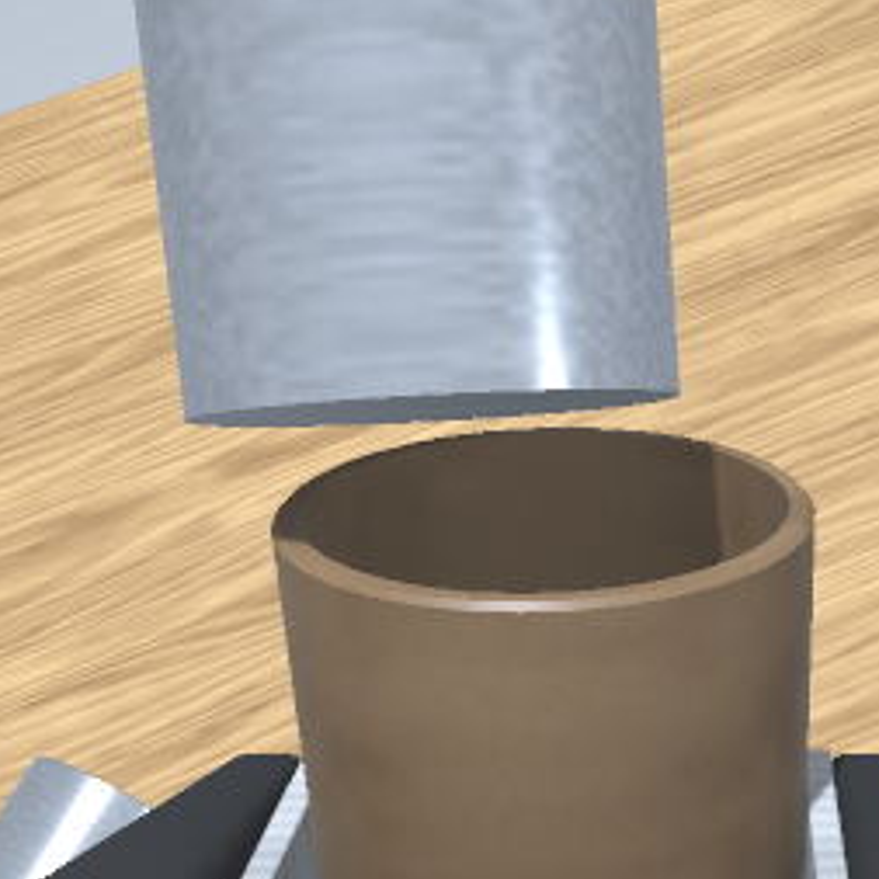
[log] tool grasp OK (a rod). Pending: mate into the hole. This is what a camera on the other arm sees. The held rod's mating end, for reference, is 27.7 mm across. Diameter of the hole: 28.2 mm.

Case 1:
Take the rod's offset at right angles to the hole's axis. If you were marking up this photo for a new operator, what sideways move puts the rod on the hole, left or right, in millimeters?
Right, 5.8 mm
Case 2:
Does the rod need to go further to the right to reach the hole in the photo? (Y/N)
Y
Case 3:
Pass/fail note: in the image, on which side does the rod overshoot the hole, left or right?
Left
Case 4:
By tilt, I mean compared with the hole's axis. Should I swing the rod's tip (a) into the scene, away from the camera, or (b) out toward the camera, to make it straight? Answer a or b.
a
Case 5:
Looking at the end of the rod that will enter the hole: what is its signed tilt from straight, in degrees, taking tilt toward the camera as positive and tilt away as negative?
18°
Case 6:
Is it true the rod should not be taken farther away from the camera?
Yes
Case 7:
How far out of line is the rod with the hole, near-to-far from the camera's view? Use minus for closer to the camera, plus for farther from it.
+2.1 mm
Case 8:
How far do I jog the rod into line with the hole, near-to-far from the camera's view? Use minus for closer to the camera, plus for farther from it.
-2.1 mm
